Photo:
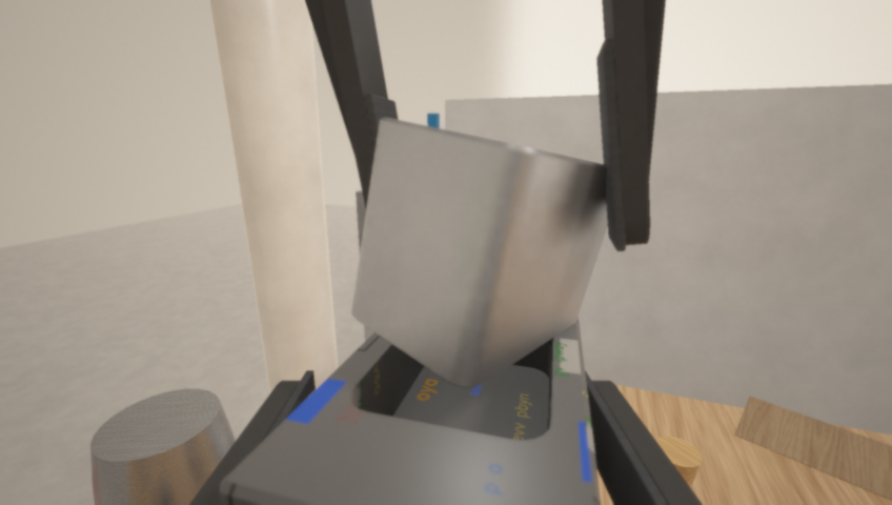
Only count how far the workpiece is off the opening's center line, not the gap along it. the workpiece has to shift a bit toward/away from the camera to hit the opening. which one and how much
toward, 5.2 mm
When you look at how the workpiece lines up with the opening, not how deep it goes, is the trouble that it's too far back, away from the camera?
Yes
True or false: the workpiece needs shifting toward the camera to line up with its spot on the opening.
True
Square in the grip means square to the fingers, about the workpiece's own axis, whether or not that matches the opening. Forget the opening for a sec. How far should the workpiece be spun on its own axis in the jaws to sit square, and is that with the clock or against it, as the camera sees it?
23 degrees against the clock
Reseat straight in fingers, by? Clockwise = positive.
-23°
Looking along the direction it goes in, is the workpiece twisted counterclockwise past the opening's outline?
No.
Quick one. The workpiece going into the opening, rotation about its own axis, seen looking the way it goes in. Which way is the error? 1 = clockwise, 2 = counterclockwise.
1
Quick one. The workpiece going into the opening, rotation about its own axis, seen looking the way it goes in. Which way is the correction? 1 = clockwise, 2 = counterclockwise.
2
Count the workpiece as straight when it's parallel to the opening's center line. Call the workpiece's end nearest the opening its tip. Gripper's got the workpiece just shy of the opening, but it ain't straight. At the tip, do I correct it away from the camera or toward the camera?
Toward
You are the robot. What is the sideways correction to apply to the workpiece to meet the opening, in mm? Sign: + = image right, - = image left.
-0.7 mm
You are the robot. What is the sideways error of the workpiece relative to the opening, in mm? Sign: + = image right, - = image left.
+0.7 mm
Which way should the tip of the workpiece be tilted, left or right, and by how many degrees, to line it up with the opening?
Right, 12 degrees
